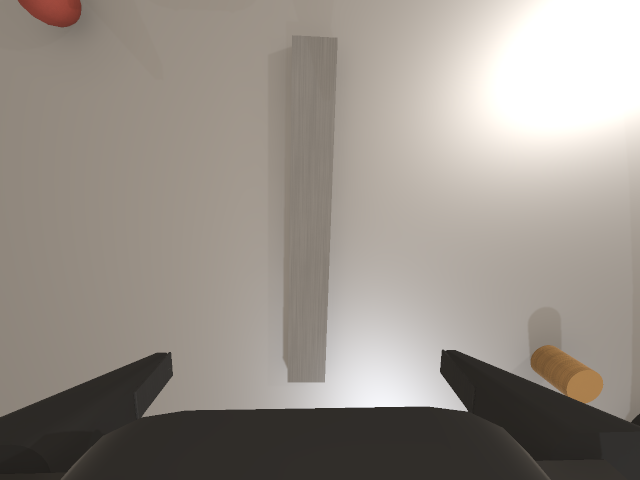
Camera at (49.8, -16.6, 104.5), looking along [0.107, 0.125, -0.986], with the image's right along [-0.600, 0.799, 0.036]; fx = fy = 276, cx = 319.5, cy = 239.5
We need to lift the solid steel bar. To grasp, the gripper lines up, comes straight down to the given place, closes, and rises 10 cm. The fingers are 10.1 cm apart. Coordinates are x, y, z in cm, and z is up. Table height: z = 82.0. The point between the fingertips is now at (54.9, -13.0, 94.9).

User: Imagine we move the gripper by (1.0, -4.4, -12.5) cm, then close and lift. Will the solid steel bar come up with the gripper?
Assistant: No

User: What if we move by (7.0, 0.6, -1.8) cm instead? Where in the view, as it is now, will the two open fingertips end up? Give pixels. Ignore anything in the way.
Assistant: (120, 459) and (337, 454)

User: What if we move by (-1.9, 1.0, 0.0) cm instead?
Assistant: (222, 339) and (490, 337)

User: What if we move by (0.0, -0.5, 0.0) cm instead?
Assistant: (161, 356) and (431, 354)

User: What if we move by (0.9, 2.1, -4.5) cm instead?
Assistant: (237, 347) and (420, 345)

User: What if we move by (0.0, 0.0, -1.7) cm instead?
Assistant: (191, 340) and (422, 338)

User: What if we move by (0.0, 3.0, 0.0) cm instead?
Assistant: (241, 405) and (497, 401)

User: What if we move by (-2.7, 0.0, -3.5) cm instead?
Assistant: (237, 279) and (442, 279)

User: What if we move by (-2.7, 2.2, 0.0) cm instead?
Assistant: (264, 339) and (529, 337)
